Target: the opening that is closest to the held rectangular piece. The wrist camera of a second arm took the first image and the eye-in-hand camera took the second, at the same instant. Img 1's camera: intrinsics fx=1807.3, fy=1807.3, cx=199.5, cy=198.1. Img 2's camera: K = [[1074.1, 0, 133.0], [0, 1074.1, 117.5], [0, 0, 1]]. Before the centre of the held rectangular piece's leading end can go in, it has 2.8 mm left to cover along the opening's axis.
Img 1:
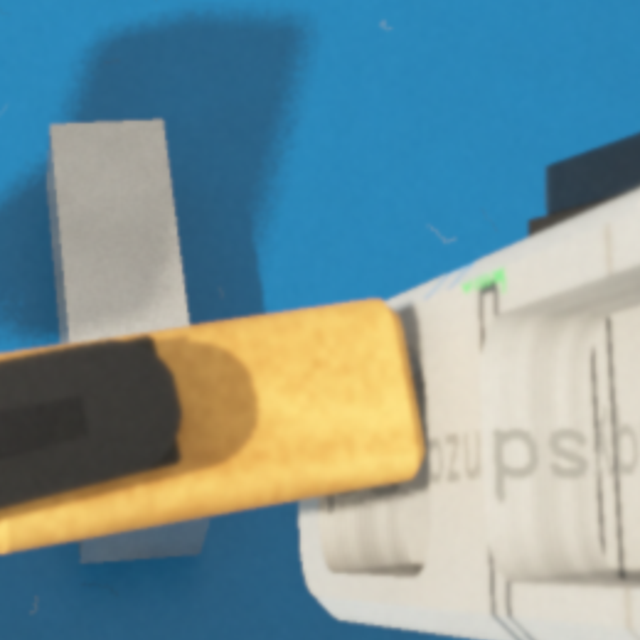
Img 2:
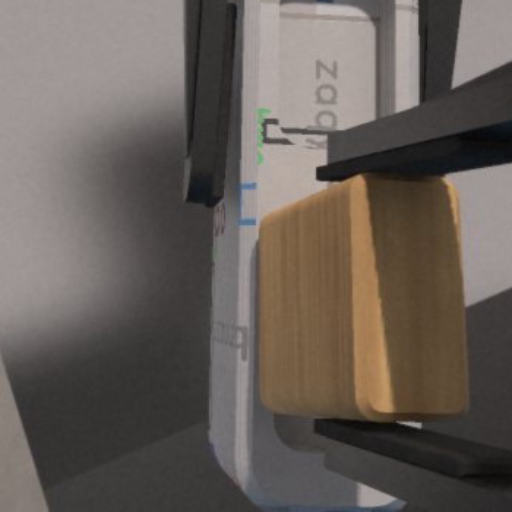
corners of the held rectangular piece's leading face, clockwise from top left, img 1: [285, 346], [398, 307], [427, 462], [309, 478]
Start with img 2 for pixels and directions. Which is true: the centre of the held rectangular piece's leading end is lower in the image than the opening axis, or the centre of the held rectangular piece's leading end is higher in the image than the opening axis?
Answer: higher
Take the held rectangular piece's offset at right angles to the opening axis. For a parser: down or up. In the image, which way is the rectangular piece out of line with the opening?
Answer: up
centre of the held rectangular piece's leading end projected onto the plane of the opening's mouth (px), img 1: [378, 399]
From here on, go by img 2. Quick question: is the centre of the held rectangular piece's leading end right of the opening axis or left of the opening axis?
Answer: left
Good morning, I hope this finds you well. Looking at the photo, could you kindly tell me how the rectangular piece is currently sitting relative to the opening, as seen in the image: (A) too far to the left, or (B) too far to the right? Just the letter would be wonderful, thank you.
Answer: A
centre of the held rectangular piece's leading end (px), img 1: [350, 399]
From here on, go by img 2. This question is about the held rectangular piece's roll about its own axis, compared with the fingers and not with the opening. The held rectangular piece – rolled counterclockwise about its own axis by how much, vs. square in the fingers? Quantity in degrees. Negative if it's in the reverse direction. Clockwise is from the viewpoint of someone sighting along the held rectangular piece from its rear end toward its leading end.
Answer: 0
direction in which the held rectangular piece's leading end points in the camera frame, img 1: [0.94, -0.12, 0.31]
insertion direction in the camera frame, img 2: [-0.06, 0.16, 0.99]
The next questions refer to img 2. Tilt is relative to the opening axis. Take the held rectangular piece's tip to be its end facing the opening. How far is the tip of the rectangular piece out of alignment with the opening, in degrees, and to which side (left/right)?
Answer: 10 degrees, left
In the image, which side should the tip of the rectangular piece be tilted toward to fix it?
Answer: Right
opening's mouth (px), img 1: [367, 466]
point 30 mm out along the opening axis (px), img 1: [55, 467]
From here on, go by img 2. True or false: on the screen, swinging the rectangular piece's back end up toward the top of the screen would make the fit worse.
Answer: True
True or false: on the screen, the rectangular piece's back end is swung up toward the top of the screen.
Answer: True
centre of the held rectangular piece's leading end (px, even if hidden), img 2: [303, 312]
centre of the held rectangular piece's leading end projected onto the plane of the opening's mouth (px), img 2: [299, 311]
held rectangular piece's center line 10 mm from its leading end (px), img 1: [250, 415]
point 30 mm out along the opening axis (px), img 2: [389, 349]
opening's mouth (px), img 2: [335, 339]
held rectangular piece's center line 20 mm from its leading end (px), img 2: [355, 303]
